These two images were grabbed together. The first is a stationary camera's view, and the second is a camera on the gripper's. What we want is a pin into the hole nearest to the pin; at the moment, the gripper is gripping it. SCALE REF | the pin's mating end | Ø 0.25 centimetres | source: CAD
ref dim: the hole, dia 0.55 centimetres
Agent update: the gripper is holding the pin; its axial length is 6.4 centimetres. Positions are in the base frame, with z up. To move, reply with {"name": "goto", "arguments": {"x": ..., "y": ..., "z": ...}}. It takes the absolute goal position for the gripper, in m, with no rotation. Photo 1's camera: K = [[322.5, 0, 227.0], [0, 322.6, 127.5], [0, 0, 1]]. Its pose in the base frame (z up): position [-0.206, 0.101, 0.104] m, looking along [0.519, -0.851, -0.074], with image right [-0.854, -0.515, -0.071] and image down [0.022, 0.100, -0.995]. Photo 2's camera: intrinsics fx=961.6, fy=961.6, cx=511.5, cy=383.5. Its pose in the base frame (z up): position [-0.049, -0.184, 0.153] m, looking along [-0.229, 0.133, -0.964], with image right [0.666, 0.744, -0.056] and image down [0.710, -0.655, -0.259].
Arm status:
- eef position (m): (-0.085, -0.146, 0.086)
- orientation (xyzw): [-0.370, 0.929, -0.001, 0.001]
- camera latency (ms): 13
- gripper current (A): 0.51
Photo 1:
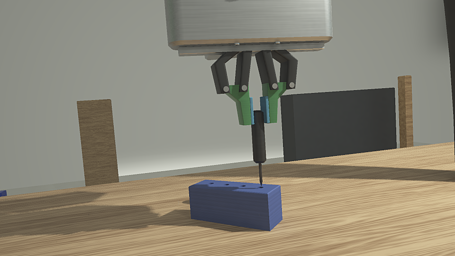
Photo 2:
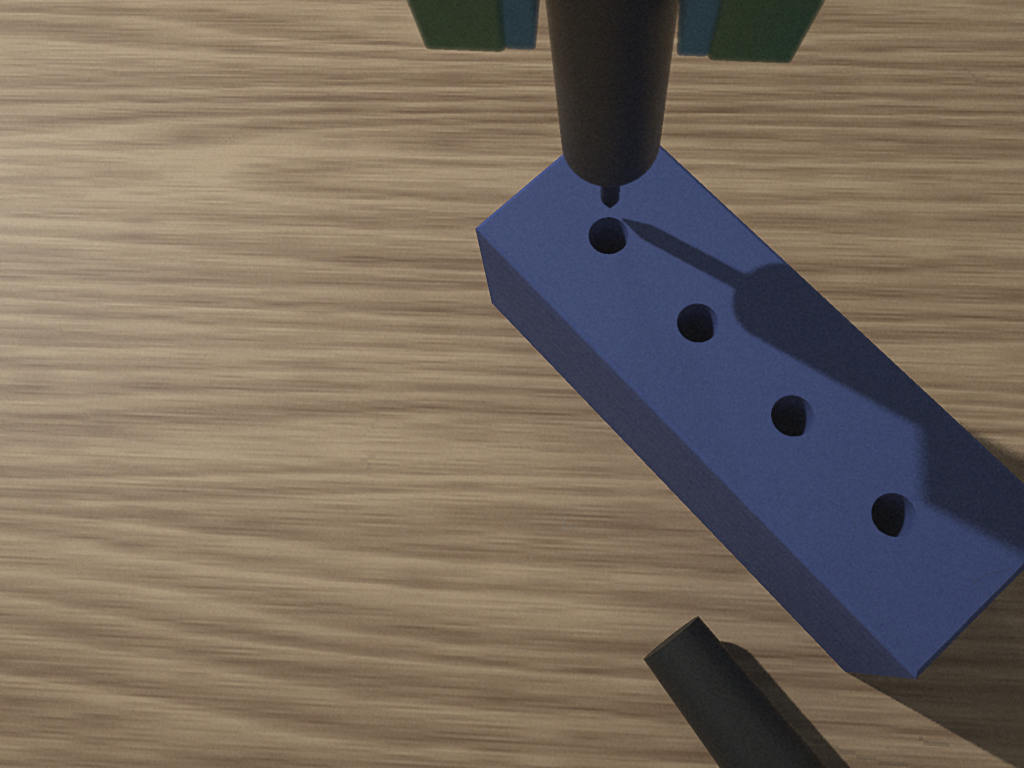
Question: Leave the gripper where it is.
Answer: {"name": "goto", "arguments": {"x": -0.085, "y": -0.146, "z": 0.086}}
